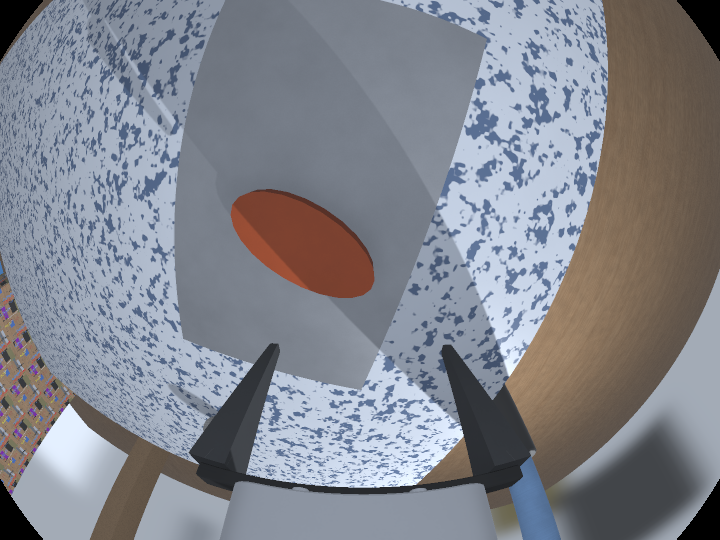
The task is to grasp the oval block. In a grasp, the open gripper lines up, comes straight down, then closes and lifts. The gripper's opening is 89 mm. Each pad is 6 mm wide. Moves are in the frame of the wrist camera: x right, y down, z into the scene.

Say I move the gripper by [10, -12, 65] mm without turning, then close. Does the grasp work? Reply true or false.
false

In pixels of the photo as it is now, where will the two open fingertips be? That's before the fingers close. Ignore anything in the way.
[316, 309] and [429, 309]
